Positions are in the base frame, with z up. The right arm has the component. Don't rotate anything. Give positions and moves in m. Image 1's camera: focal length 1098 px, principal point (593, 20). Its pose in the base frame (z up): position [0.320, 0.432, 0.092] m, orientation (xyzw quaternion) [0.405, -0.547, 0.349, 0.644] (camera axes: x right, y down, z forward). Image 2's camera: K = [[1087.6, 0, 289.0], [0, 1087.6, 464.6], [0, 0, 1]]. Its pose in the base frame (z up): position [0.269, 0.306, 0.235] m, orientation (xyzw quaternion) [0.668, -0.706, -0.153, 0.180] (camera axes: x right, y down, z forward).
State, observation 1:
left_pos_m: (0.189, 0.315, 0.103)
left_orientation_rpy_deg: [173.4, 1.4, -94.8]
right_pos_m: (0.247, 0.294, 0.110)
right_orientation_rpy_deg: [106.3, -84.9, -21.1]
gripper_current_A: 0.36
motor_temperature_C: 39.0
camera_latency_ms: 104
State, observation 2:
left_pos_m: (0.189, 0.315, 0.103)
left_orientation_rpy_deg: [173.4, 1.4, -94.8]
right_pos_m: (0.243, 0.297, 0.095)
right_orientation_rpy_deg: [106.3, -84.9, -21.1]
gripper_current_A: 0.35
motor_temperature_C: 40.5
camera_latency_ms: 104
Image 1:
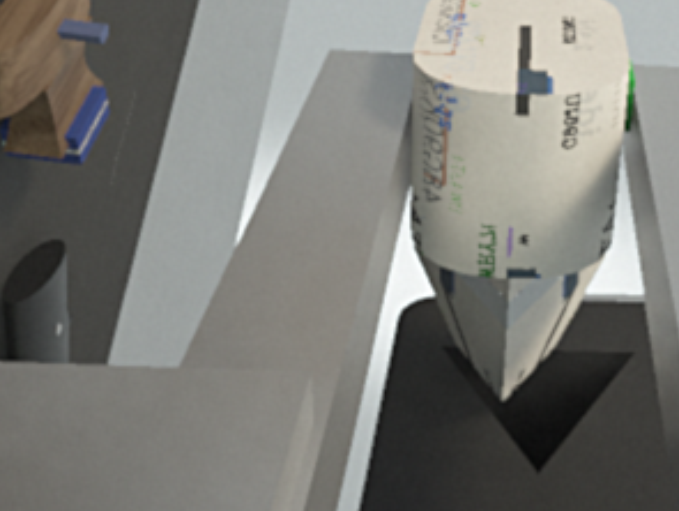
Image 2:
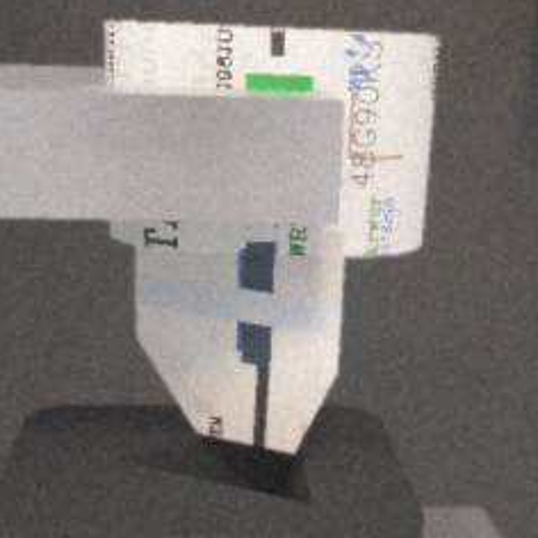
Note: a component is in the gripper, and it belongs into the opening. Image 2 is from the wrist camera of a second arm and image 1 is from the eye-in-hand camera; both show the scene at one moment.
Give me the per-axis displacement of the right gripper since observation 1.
(-0.004, 0.003, -0.015)
